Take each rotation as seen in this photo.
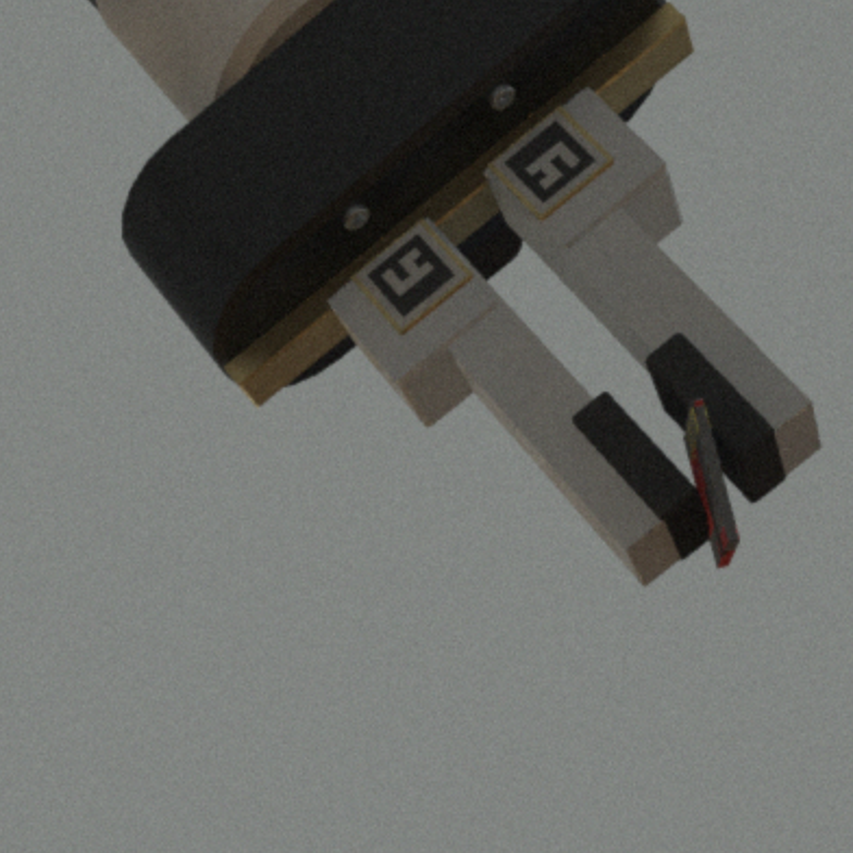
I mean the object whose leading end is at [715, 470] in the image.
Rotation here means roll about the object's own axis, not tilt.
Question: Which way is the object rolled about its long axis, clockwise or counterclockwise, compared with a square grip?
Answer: clockwise
